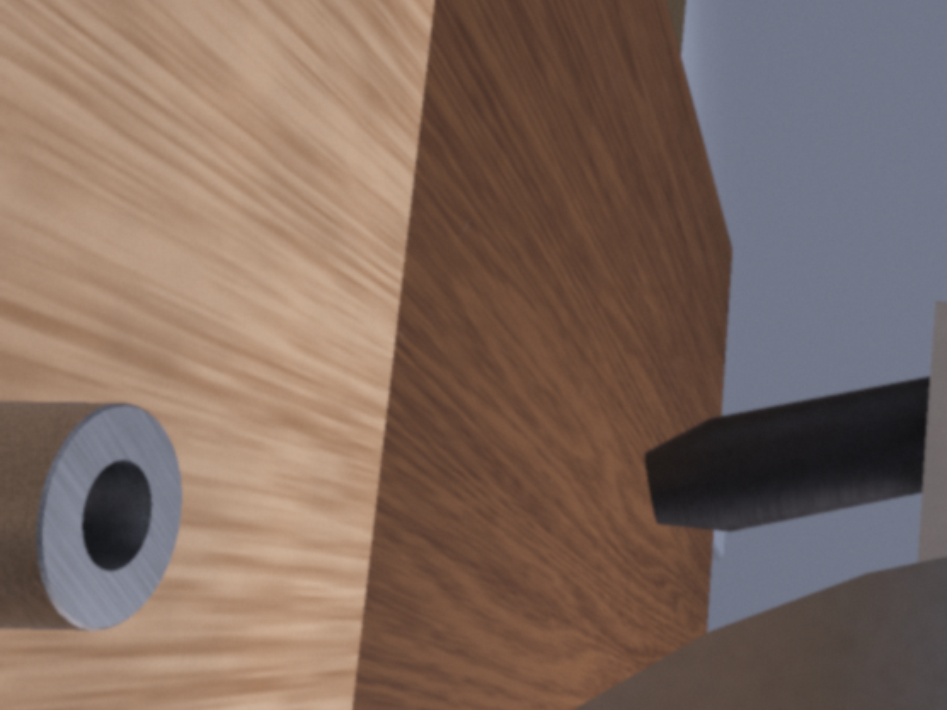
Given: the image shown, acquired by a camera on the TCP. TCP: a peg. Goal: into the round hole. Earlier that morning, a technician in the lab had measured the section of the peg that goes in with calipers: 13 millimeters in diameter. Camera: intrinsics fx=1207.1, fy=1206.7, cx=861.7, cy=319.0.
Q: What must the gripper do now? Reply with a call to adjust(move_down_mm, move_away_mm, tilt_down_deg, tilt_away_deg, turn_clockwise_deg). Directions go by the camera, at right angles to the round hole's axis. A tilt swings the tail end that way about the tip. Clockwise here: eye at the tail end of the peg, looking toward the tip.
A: adjust(4.1, 9.1, 12, -7, 0)
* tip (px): (651, 488)
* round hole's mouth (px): (118, 515)
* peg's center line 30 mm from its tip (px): (910, 437)
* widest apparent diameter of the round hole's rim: 112 px
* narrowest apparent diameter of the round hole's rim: 68 px
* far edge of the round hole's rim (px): (151, 514)
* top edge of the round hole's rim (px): (124, 460)
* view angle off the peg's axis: 86°
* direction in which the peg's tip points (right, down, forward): [-0.98, 0.18, -0.13]
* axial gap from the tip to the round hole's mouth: 66.0 mm
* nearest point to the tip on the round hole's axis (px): (664, 524)
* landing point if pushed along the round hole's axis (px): (72, 478)
